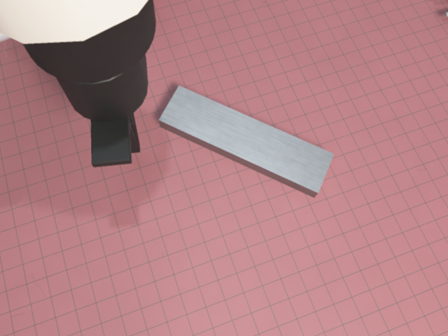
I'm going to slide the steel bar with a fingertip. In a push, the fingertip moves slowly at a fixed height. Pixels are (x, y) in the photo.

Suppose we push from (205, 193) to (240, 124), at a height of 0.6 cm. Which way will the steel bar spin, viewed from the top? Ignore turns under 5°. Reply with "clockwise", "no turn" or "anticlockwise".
clockwise
